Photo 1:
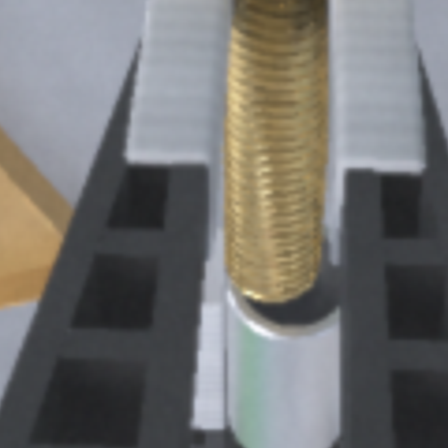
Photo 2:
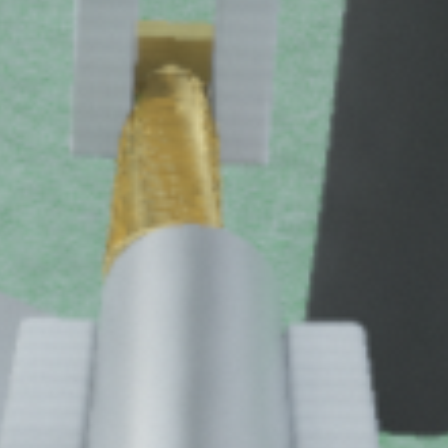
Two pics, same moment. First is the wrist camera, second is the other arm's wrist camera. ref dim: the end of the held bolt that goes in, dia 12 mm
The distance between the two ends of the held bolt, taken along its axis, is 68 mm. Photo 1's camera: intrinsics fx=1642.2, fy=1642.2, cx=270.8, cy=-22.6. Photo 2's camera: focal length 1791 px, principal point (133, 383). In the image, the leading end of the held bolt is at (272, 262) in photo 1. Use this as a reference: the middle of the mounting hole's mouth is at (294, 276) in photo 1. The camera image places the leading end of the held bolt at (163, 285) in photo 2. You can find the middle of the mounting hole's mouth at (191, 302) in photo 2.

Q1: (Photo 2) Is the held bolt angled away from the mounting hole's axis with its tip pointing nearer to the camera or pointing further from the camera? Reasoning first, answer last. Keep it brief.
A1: Tip at (163, 285)
50 mm back along its center line: (169, 130)
If it were straight, that would be at (172, 77)
The difference has a component of 51.6 px further from the camera
At about 7.71 px/mm, that's 51.6 / 7.71 = 6.7 mm
Its tail end leans asin(6.7 / 50) = 8° that way, so its tip points nearer to the camera
=> Nearer
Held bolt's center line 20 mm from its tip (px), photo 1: (275, 160)
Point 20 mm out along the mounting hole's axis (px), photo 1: (298, 196)
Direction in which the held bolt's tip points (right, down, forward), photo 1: [-0.02, 0.70, 0.72]
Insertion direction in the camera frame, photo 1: [-0.01, 0.60, 0.80]
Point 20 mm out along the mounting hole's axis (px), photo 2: (193, 205)
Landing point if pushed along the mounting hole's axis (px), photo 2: (162, 302)
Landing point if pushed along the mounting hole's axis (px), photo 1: (271, 274)

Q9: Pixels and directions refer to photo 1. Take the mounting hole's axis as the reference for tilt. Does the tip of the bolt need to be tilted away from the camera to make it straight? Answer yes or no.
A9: yes

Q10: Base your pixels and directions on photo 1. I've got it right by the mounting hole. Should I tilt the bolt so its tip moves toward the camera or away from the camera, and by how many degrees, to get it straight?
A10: Tip away from the camera, 8°
